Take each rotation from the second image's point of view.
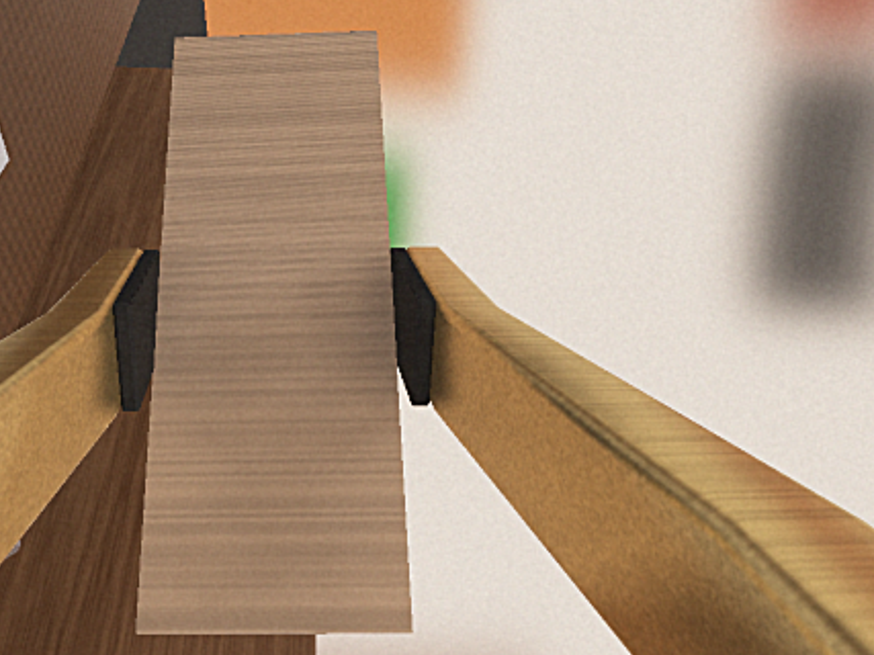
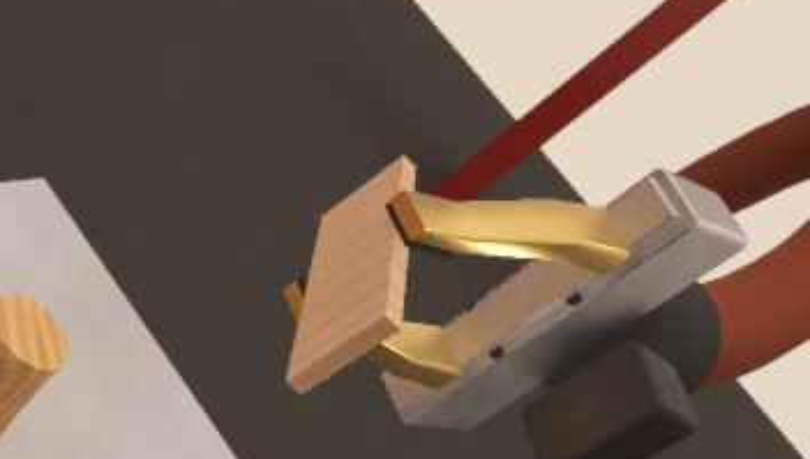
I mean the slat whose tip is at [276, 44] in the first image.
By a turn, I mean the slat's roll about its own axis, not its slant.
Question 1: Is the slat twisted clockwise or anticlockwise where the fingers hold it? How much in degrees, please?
4° clockwise
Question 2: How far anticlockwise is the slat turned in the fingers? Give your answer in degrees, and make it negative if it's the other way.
-4
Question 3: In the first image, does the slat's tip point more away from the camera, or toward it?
away
